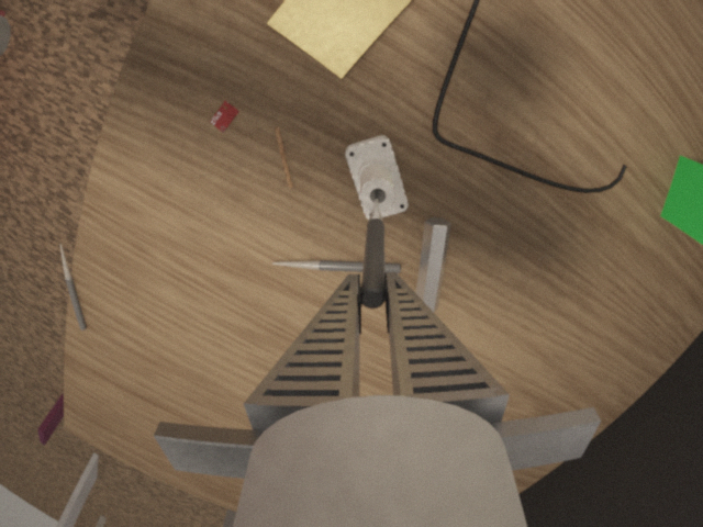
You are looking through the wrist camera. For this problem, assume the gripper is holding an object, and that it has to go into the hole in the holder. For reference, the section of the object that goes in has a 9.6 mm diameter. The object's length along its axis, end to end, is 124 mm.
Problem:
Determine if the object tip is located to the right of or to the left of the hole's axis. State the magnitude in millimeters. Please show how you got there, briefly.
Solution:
Tip at [376, 200], hole at [377, 196]
Gap along the axis ≈ 8.3 mm
Pushed straight in, it lands at [376, 196]
Its miss has a component of 1.8 px to the left
Scale that way ≈ 1.42 px/mm
Offset = 1.8 / 1.42 = 1.3 mm
Answer: left, 1.3 mm
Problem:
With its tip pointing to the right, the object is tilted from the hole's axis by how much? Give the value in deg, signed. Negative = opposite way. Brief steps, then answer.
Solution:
Tip at [376, 200]
50 mm back along its center line: [375, 228]
If it were straight, that would be at [379, 227]
The difference has a component of 3.8 px to the left
At about 1.77 px/mm, that's 3.8 / 1.77 = 2.1 mm
Its back end leans asin(2.1 / 50) = 2° that way, so its tip points to the right
Answer: 2
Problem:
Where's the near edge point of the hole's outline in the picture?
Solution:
[377, 188]
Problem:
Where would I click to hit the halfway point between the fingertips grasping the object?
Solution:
[372, 288]
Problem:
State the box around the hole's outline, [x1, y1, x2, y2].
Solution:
[369, 188, 386, 203]
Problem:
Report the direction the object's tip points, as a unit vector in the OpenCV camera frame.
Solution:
[0.07, -0.47, 0.88]
